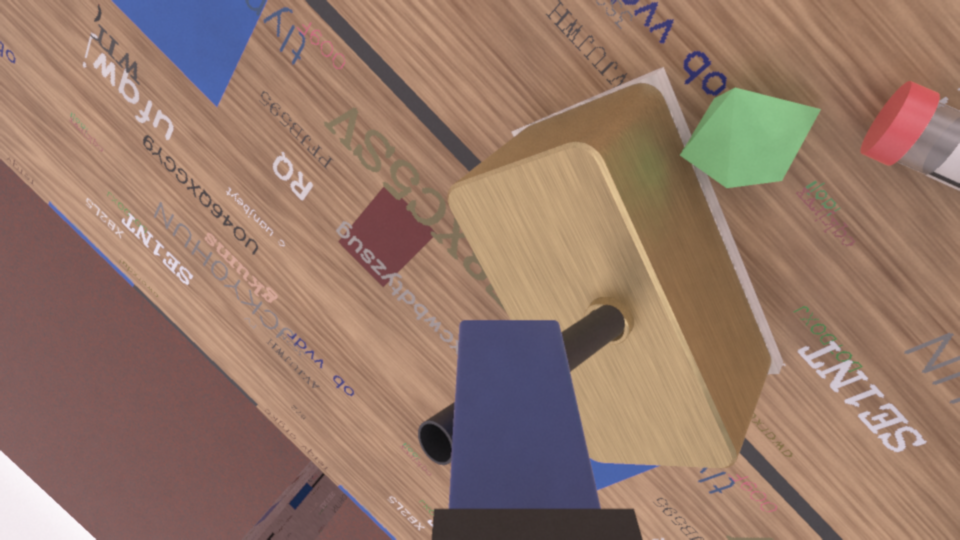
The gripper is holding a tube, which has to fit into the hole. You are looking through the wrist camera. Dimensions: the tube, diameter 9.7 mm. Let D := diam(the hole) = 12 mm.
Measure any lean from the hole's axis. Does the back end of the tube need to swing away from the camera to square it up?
Yes
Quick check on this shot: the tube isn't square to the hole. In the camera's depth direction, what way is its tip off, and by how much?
Away from the camera, 11°
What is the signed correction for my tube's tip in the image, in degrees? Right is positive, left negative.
-11°
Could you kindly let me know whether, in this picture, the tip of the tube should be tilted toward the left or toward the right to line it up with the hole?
The tip should be tilted toward the left.
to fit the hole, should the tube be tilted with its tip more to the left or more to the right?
left
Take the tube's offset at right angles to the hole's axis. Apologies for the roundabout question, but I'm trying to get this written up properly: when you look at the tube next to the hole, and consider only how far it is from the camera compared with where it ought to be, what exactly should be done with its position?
Move it farther from the camera
